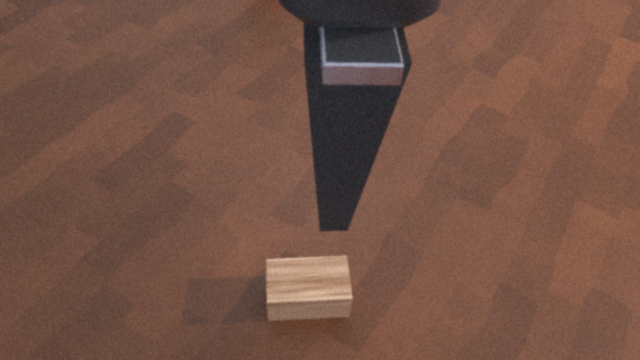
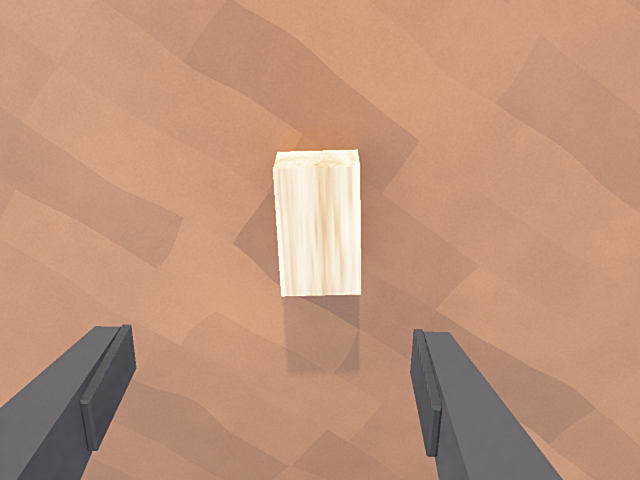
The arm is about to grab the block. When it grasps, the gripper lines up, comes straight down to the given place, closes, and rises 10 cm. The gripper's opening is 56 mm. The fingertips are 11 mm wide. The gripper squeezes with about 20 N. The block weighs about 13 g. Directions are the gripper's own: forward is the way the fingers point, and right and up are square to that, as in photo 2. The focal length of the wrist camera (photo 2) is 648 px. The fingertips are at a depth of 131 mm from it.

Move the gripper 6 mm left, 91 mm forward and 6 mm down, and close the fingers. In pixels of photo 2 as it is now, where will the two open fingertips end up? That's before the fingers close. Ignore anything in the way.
(193, 212) and (361, 214)

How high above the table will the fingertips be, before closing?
5 mm

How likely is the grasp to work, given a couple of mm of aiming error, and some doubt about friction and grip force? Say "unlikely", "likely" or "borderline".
borderline

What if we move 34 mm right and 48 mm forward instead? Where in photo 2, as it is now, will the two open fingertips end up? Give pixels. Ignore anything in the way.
(310, 250) and (517, 253)

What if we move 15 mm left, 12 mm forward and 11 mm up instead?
(73, 269) and (336, 273)

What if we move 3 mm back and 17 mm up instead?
(121, 276) and (419, 281)

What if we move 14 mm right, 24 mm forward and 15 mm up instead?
(218, 234) and (465, 237)

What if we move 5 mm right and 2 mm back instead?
(156, 350) and (436, 355)

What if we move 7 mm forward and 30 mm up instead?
(128, 193) and (418, 198)

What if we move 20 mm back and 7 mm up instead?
(97, 373) and (428, 379)
